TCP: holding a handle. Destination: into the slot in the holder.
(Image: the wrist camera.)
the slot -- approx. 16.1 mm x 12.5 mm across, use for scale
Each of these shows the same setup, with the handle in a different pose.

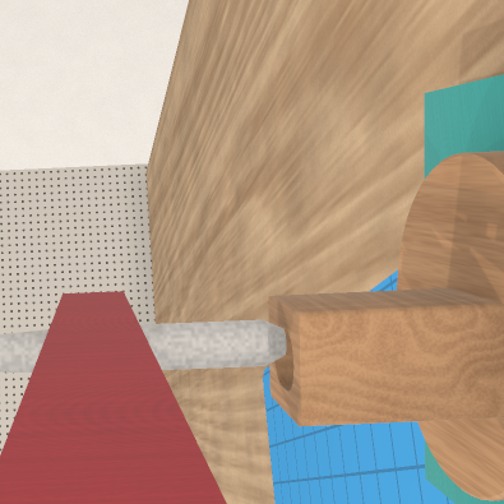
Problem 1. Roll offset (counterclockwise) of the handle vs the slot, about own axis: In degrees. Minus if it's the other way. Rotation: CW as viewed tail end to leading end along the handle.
9
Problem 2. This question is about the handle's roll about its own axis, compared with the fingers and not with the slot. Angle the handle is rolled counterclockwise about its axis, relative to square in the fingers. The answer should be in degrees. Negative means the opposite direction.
25
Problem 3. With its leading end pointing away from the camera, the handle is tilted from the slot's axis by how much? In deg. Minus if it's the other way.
-1
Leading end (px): (282, 341)
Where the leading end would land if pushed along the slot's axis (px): (283, 341)

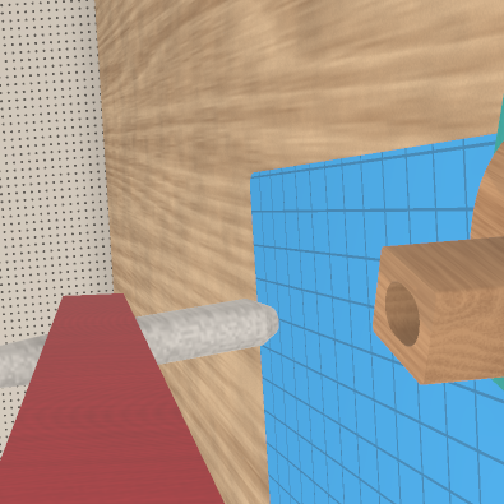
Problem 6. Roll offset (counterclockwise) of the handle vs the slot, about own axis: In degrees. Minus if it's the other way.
13
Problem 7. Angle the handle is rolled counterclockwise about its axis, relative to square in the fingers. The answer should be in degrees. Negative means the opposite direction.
9
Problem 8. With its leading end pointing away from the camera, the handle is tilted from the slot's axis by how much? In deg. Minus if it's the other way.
9
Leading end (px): (270, 318)
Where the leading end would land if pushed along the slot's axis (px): (404, 306)

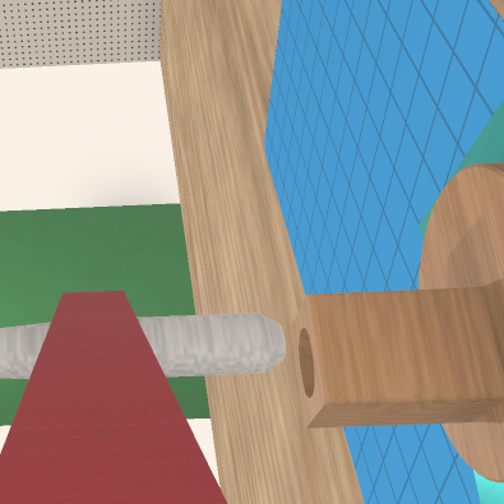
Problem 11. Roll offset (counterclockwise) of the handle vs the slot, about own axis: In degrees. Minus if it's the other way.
13
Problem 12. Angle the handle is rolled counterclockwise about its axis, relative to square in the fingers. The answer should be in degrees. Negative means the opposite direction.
-31
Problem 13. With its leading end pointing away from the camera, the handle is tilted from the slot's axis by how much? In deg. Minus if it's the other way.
3
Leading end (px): (281, 341)
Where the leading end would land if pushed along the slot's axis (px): (331, 339)

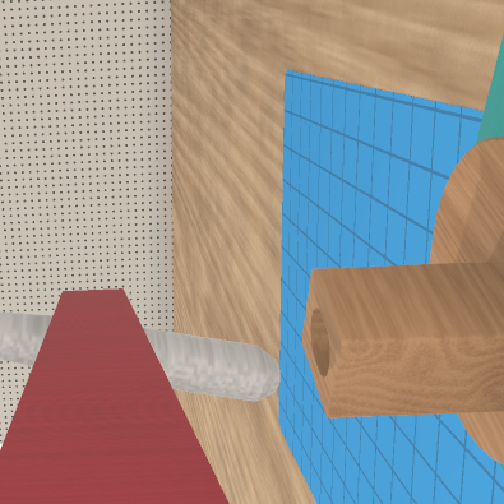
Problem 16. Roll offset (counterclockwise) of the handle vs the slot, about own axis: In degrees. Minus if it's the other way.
2
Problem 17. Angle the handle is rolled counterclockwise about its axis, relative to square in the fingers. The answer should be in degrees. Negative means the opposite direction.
-14
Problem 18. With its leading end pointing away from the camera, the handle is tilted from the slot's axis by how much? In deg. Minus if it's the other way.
10
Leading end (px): (274, 375)
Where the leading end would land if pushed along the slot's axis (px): (330, 373)
